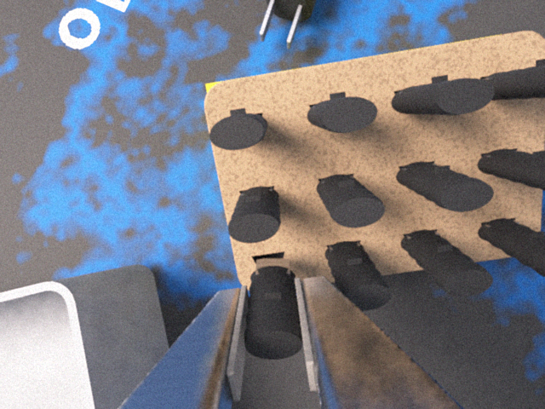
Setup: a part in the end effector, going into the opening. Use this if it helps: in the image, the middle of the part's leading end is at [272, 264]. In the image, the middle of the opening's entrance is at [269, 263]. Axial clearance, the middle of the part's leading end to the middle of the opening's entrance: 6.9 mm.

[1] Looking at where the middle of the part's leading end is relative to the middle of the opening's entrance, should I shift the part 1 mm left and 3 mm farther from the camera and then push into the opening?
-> Not yet. Turn the part 7.6° counterclockwise, as seen from its tail end. Then make that move, and push it straight in.

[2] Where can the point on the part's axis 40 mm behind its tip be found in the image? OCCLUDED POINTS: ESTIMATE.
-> [273, 338]

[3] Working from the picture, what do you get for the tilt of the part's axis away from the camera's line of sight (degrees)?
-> 26.5°

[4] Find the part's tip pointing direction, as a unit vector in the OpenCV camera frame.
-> [0.00, -0.29, 0.96]

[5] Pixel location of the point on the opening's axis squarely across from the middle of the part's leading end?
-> [269, 271]

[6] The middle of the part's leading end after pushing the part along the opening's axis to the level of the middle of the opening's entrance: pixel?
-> [272, 256]
